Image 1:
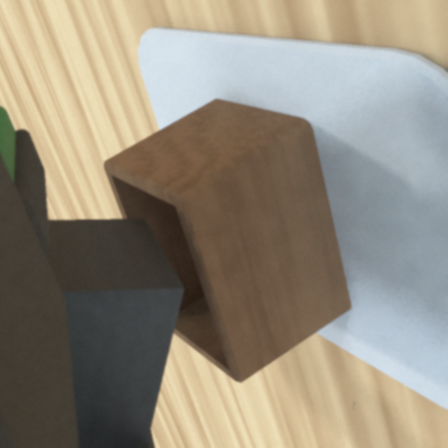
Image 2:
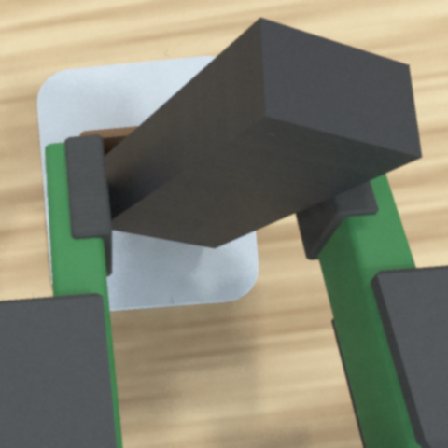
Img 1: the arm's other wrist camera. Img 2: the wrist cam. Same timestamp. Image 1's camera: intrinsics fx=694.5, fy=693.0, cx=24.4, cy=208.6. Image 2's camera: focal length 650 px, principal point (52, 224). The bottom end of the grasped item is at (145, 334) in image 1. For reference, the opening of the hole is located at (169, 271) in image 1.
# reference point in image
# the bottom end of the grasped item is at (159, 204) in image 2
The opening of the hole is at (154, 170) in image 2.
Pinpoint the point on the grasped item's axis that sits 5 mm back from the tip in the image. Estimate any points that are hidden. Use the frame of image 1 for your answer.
(110, 336)

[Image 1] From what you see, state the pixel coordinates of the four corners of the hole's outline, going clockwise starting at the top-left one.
(110, 174), (175, 206), (229, 370), (164, 320)

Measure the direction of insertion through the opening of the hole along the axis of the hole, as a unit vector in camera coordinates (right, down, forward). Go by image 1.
[0.85, -0.48, 0.21]

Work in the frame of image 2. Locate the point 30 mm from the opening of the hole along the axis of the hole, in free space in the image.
(170, 151)

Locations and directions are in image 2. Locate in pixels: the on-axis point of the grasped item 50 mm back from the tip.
(325, 99)

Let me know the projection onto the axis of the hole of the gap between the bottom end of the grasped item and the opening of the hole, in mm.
10.3 mm

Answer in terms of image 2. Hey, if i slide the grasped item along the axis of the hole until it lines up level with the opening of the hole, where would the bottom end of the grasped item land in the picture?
(154, 207)

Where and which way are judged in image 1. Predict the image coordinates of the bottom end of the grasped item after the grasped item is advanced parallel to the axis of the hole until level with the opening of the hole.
(204, 296)

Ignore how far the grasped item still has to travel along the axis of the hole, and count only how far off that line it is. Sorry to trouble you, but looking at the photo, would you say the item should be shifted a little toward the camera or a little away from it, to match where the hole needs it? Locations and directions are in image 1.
away

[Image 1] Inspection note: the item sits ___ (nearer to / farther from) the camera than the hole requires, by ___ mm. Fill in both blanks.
Nearer to, 6.4 mm

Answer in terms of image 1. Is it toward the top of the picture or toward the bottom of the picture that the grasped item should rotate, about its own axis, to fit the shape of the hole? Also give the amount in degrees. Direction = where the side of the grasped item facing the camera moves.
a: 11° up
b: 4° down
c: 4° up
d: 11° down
a

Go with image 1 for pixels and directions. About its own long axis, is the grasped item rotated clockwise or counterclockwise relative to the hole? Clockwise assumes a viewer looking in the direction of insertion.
Clockwise

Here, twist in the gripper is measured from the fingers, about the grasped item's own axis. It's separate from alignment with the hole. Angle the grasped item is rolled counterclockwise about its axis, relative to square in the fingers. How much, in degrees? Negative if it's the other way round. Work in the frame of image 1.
-8

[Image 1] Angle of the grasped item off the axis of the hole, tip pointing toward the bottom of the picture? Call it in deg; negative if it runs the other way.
28

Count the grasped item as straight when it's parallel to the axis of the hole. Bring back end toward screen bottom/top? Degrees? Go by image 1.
Toward screen bottom, 28°

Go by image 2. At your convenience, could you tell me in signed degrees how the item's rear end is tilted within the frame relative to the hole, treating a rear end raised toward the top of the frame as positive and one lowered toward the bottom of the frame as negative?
+15°
